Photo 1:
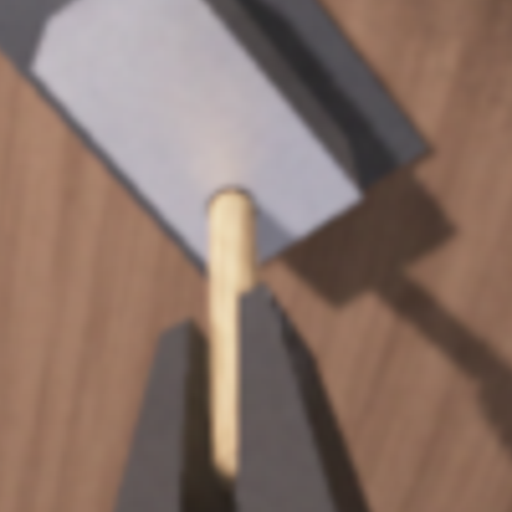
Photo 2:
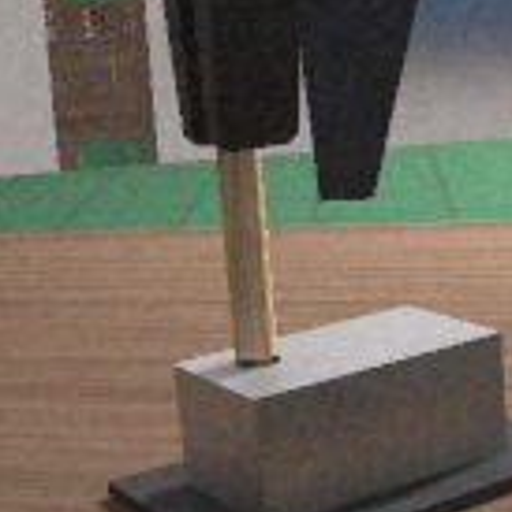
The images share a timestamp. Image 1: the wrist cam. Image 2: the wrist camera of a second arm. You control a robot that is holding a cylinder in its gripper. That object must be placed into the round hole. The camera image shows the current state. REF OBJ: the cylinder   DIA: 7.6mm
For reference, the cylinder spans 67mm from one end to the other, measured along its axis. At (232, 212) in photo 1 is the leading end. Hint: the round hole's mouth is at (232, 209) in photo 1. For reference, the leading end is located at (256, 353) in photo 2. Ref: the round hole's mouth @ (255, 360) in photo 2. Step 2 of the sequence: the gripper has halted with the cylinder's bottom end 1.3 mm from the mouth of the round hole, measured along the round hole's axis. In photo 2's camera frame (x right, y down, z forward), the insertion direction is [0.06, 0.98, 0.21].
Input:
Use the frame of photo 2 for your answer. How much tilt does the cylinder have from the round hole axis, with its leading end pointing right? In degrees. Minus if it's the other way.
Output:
-0.2

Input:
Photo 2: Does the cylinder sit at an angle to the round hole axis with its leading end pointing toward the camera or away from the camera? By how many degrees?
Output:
Away, 0.3°

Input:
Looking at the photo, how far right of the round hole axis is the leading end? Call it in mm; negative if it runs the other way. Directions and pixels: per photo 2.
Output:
0
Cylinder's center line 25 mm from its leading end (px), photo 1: (236, 290)
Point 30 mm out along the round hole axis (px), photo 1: (236, 305)
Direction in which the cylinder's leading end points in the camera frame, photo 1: [0.00, -0.44, 0.90]
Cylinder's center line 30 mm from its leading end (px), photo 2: (241, 190)
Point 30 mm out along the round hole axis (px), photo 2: (240, 197)
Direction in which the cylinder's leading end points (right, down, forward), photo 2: [0.05, 0.97, 0.22]
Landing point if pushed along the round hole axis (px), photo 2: (256, 360)
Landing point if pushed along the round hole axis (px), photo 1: (232, 208)
